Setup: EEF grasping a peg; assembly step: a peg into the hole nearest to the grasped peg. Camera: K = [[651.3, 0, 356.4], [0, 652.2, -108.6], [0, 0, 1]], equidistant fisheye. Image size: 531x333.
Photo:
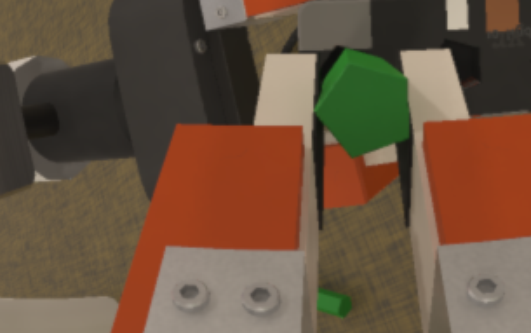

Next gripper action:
Swing the peg's rear end 4° toward the bottom of the picture, pivoting on its tip. Shift the peg 2.5 mm to the left. Then slide it straight in.
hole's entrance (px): [347, 73]
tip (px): [356, 77]
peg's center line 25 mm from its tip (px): [359, 85]
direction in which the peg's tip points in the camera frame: [-0.02, 0.21, 0.98]
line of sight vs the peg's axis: 5°
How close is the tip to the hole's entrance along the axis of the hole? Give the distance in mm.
Hard to tell from nearly end-on: probably 6 to 25 mm. A side view would help.
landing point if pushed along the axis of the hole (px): [356, 72]
